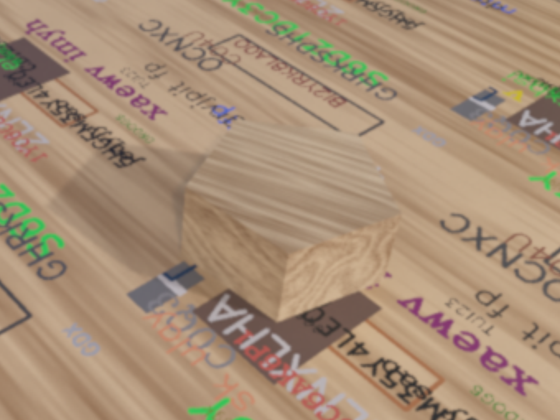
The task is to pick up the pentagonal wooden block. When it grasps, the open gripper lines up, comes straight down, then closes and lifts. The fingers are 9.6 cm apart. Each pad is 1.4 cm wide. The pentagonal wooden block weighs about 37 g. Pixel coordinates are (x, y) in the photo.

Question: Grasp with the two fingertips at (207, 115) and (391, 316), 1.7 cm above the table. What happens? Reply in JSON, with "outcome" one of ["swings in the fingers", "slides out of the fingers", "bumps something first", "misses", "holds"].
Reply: {"outcome": "holds"}
